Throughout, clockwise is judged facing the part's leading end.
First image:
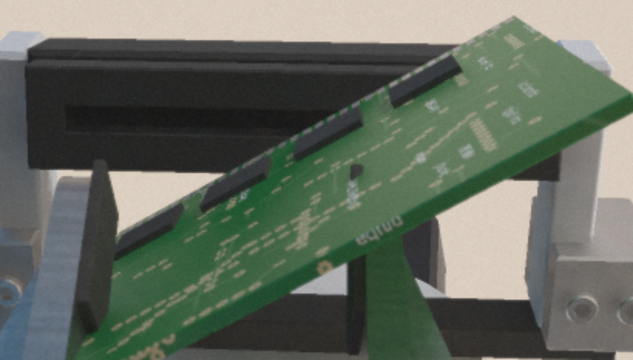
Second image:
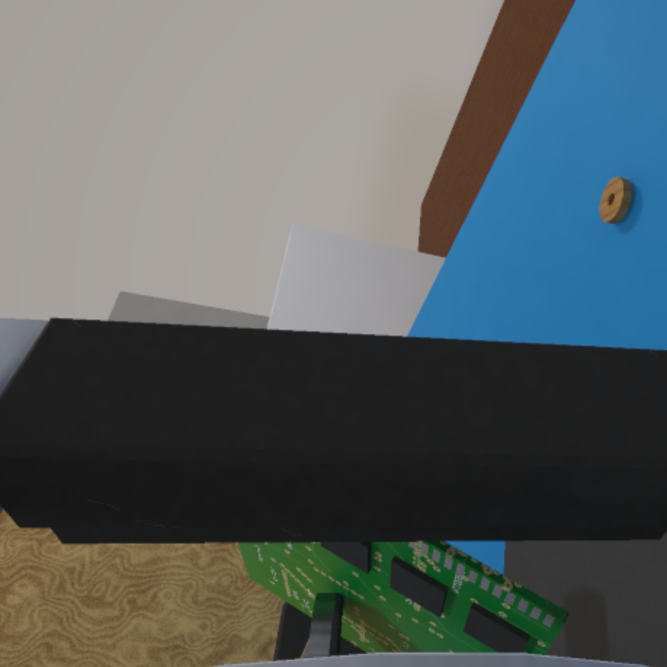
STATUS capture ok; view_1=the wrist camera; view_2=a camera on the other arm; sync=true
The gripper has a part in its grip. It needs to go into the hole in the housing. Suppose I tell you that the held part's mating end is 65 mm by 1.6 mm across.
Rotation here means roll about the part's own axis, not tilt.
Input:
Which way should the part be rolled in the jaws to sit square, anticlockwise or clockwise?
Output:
anticlockwise
